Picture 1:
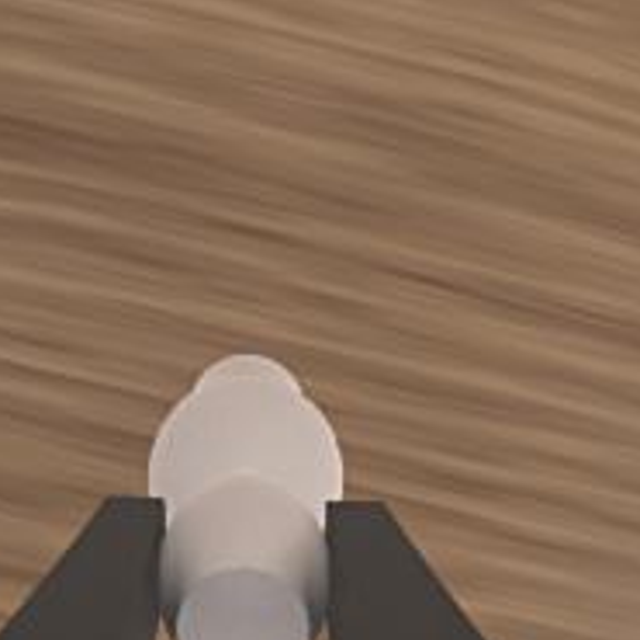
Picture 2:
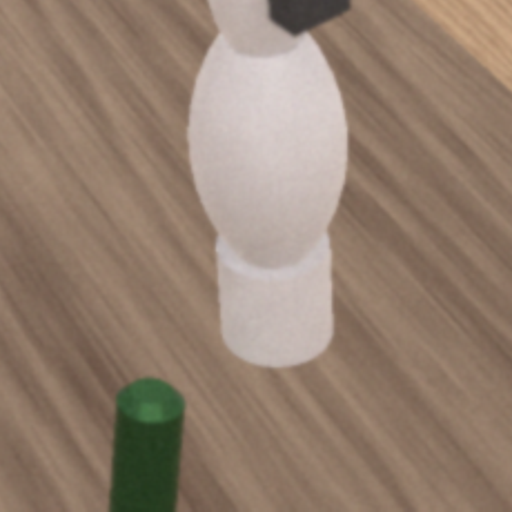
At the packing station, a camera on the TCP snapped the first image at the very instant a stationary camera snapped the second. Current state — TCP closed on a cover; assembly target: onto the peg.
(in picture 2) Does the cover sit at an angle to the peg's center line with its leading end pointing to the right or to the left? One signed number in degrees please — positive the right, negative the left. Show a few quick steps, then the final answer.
Leading end at (277, 331)
50 mm back along its center line: (264, 82)
If it were straight, that would be at (304, 62)
The difference has a component of 38.4 px to the left
At about 6.64 px/mm, that's 38.4 / 6.64 = 5.8 mm
Its tail end leans asin(5.8 / 50) = 7° that way, so its leading end points to the right
Answer: 7
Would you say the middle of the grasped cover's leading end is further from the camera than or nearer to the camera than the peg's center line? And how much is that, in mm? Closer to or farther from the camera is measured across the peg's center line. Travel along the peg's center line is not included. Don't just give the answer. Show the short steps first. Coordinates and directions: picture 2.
Leading end at (277, 331), peg at (151, 390)
Gap along the axis ≈ 1.6 mm
Pushed straight on, it lands at (276, 338)
Its miss has a component of 64.9 px further from the camera
Scale that way ≈ 3.65 px/mm
Offset = 64.9 / 3.65 = 17.8 mm
Answer: 17.8 mm further
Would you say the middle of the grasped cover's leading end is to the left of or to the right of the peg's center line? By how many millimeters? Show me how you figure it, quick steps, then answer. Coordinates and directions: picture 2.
Leading end at (277, 331), peg at (151, 390)
Gap along the axis ≈ 1.6 mm
Pushed straight on, it lands at (276, 338)
Its miss has a component of 119.8 px to the right
Scale that way ≈ 6.31 px/mm
Offset = 119.8 / 6.31 = 19.0 mm
Answer: 19.0 mm right
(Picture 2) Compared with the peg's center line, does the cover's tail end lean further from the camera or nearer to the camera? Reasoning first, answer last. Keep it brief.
If it were straight, the cover would be seen about 55° from end-on
It's seen about 48° from end-on
Its tail end leans 55 - 48 = 7° nearer to the camera, so its leading end points further from the camera
Answer: Nearer
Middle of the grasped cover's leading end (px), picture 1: (246, 410)
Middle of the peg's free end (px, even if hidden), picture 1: (251, 574)
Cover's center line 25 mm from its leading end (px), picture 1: (246, 449)
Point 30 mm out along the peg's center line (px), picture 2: (163, 230)
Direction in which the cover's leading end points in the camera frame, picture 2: [0.12, 0.83, 0.54]
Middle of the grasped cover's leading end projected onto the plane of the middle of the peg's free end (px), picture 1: (247, 410)
